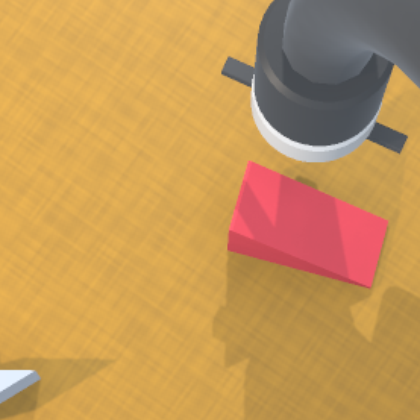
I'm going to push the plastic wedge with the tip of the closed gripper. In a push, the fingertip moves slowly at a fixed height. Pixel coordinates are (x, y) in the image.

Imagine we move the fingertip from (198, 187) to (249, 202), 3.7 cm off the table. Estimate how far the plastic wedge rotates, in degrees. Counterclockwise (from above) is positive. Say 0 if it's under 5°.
0

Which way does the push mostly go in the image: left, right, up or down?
right
